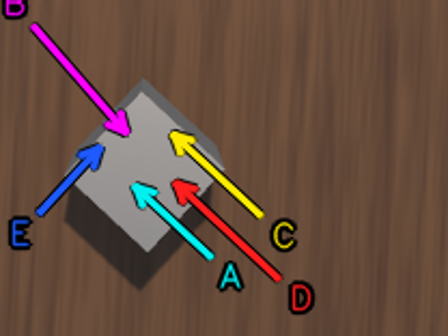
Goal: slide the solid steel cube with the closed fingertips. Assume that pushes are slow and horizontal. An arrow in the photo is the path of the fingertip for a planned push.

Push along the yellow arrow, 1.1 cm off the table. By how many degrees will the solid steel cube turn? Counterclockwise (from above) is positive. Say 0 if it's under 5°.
47
